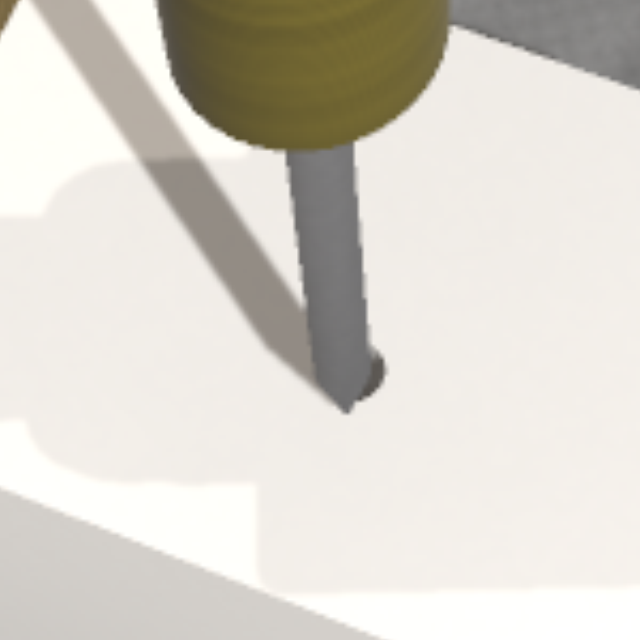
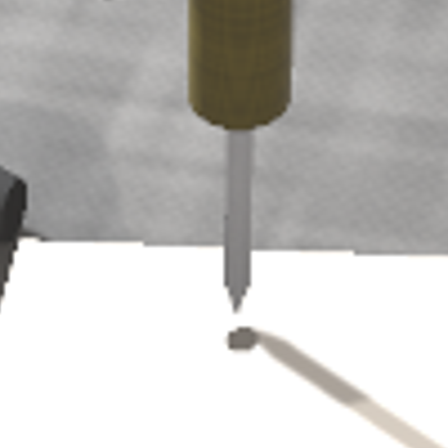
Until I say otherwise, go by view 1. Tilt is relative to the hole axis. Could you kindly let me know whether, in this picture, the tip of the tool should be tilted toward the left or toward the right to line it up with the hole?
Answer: The tip should be tilted toward the left.
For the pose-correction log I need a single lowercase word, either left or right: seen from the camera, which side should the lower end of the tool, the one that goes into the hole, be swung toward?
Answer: left
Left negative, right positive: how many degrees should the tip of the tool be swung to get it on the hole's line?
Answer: -5°
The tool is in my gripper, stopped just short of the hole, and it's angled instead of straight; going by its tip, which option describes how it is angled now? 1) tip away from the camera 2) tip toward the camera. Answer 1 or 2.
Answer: 1
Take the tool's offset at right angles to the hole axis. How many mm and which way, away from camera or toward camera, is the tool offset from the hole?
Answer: 3 mm toward the camera.
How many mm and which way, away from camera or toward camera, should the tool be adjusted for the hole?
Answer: 3 mm away from the camera.
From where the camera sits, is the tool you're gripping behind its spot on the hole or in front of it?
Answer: In front
